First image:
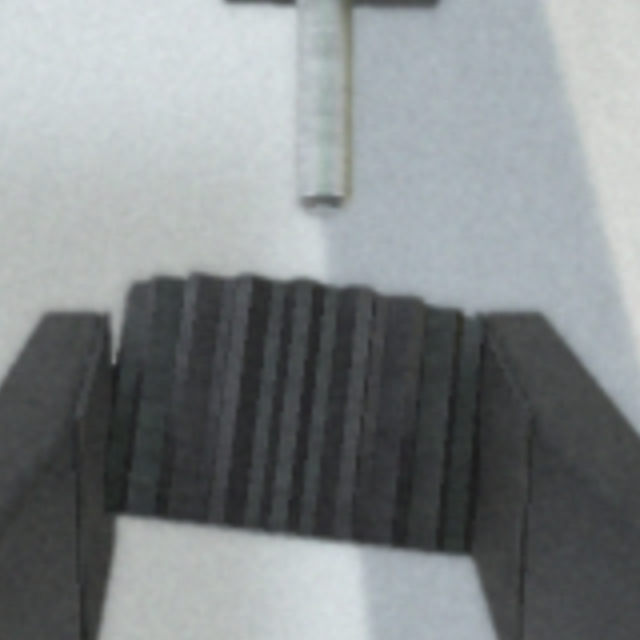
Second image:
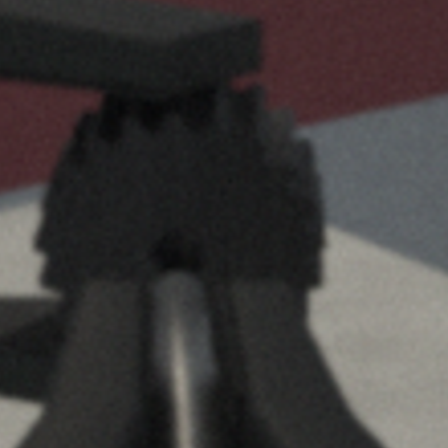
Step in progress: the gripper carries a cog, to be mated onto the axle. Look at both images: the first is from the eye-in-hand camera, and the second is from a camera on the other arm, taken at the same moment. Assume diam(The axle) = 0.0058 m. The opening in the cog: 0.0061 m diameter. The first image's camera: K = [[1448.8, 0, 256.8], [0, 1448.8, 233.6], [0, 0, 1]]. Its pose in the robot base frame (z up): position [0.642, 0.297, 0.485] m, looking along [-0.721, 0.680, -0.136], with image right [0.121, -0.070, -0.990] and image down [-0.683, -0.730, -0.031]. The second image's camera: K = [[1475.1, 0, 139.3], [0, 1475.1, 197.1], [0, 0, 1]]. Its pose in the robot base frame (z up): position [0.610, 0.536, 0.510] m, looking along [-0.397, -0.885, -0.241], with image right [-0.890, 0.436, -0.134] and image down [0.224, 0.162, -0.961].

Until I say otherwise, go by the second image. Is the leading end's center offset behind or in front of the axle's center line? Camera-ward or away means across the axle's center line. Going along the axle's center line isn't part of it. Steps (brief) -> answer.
The second image: leading end at [178, 254], axle at [177, 294]
The first image: leading end at [307, 311], axle at [323, 213]
Let g be the gap along the axis, d the offset away from the second image's camera, and s the offset to the right in the second image
s ≈ 0.5 mm
In the second image it looks 4.6 mm out along the axis: 0.34 g - 0.94 d = 4.6
In the first image it looks 9.4 mm out along the axis: 0.95 g + 0.04 d + 0.31 s = 9.4
Solving: g = 9.8 mm, d = -1.4 mm
Final answer: In front
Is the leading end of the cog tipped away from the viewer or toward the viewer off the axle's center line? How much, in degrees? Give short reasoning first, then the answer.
Leading end at [178, 254]
20 mm back along its center line: [187, 192]
If it were straight, that would be at [175, 207]
The difference has a component of 13.6 px toward the viewer
At about 7.36 px/mm, that's 13.6 / 7.36 = 1.8 mm
Its back end leans asin(1.8 / 20) = 5° that way, so its leading end points away from the viewer
Final answer: Away, 5 degrees
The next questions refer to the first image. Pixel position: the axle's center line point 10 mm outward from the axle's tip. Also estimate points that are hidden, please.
[322, 313]
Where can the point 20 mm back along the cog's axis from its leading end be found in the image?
[282, 524]
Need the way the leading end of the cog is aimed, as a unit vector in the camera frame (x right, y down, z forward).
[0.12, -0.97, 0.21]
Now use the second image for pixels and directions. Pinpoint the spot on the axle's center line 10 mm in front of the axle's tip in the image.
[175, 265]
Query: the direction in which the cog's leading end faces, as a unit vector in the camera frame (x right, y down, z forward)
[-0.08, 0.37, -0.93]
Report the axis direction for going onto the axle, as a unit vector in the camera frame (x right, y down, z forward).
[0.00, 0.27, -0.96]
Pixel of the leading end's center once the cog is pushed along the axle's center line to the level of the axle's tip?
[181, 281]
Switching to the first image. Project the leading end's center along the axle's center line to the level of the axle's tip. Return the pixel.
[308, 213]
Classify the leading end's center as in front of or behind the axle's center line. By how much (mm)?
Behind, 0.3 mm
